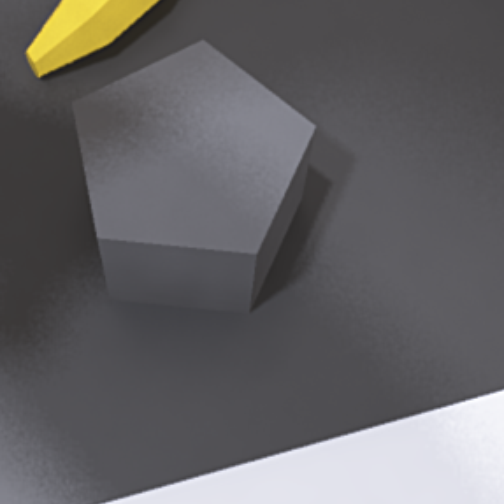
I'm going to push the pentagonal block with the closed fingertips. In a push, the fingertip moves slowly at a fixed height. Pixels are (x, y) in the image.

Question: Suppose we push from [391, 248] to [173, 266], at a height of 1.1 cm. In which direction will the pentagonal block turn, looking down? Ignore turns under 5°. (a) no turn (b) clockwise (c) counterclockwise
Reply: b
